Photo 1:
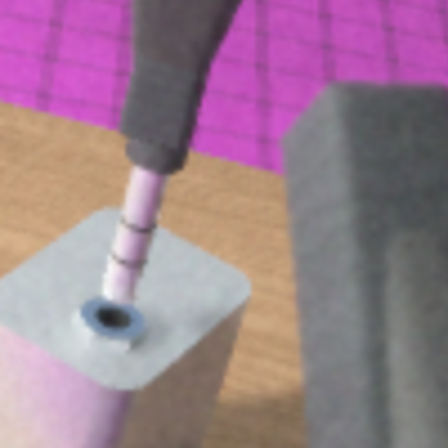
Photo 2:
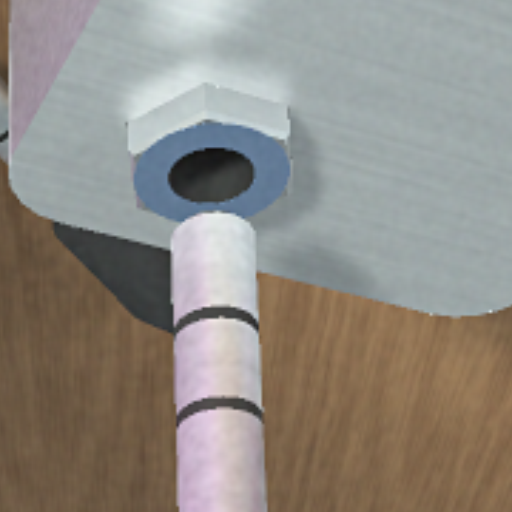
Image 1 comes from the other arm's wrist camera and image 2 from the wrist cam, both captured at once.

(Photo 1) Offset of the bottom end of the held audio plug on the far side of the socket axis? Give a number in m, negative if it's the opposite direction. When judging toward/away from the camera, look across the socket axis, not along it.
0.000
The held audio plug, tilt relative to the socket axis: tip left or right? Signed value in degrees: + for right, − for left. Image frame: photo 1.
0
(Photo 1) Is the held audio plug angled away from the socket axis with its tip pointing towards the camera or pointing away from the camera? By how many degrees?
0°
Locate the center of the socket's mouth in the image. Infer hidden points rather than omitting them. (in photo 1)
(113, 317)
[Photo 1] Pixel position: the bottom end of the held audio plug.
(118, 297)
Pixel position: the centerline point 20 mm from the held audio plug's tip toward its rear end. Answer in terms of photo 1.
(142, 205)
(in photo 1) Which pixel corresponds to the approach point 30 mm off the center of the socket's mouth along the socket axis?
(148, 179)
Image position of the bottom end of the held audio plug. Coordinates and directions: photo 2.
(212, 227)
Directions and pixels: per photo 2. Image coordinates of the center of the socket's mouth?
(211, 176)
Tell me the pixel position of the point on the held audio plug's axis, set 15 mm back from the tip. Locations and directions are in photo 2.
(218, 401)
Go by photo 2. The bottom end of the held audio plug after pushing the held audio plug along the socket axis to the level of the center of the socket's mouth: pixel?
(210, 175)
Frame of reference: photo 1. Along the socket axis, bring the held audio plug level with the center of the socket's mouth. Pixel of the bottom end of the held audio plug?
(112, 318)
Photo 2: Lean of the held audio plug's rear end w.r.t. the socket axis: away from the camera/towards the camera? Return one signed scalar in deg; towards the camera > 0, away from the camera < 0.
0
